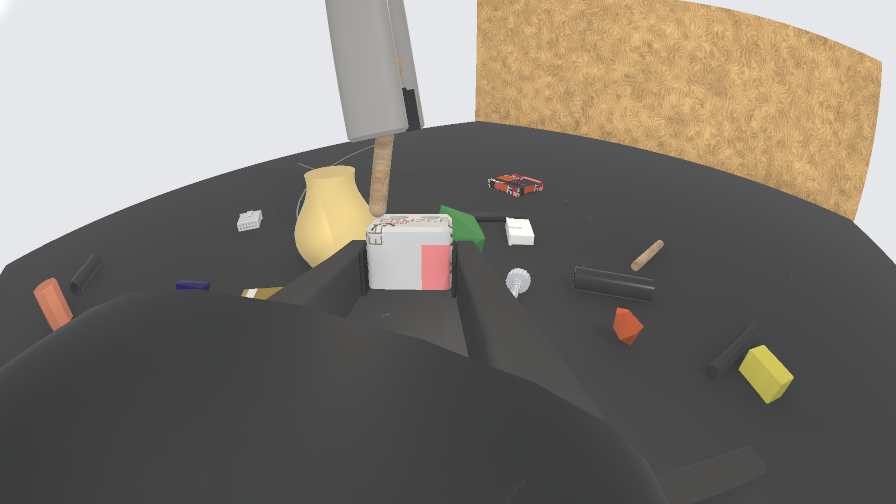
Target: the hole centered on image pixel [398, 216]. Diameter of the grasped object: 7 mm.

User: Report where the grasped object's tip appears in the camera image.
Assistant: (376, 217)

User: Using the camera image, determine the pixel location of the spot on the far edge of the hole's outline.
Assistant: (398, 215)

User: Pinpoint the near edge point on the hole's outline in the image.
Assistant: (399, 218)

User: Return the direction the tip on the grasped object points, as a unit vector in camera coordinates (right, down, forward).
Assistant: [-0.12, 0.95, 0.28]

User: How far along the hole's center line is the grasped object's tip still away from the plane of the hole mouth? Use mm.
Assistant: 0.7 mm

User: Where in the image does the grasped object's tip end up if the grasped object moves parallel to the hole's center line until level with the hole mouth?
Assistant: (377, 218)

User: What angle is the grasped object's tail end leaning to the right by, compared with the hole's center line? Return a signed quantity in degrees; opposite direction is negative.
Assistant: 6.7

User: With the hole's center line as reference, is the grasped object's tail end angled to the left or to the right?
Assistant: Right

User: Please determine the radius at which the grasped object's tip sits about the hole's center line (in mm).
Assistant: 9.0 mm
